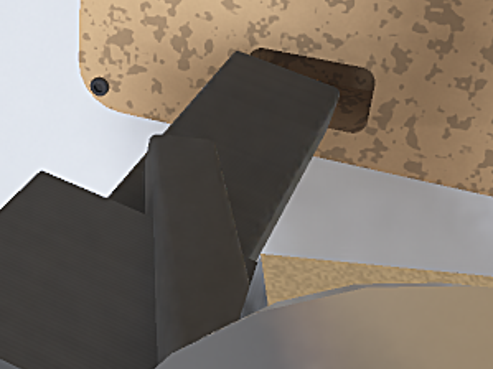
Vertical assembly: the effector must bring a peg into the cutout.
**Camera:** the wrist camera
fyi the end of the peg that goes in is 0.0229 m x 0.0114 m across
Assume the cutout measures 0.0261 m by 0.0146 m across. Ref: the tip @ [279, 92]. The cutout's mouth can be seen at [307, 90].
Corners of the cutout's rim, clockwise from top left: [249, 45], [377, 70], [364, 136], [241, 109]
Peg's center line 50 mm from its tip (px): [195, 214]
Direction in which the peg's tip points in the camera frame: [0.38, -0.47, 0.80]
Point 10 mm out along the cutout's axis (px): [295, 109]
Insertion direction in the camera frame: [0.36, -0.46, 0.81]
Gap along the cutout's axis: 4.7 mm
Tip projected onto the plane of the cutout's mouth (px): [285, 84]
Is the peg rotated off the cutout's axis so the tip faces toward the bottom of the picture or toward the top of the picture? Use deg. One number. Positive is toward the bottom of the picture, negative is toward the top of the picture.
-1
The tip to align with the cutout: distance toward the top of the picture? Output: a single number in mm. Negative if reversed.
-0.7
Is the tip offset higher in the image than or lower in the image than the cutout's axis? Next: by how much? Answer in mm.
Higher, 0.7 mm
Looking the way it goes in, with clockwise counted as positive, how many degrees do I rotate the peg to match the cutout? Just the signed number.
-10
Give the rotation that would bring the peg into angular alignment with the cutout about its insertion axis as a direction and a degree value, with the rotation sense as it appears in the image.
anticlockwise 10 deg
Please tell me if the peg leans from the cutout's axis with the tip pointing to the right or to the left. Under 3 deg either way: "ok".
ok
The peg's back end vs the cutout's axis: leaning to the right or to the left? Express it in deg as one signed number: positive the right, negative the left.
-1
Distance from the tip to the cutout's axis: 4.7 mm
